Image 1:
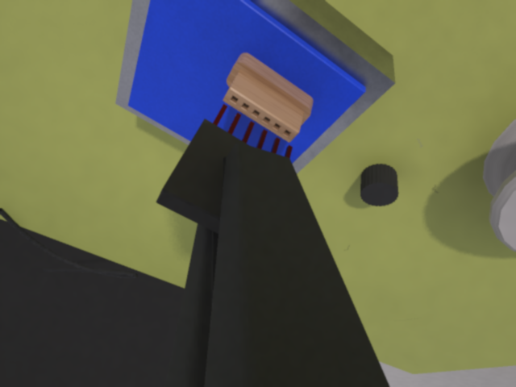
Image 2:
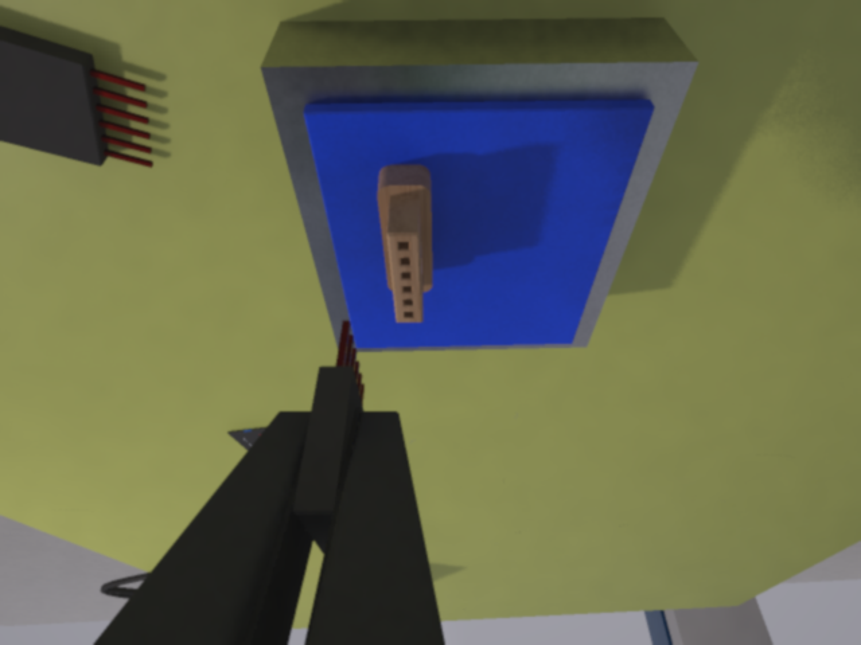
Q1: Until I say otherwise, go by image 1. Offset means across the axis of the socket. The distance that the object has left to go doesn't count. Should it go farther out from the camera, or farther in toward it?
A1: Farther out from the camera, 8.3 mm.
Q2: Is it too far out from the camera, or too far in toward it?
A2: Too far in toward the camera, 8.3 mm.
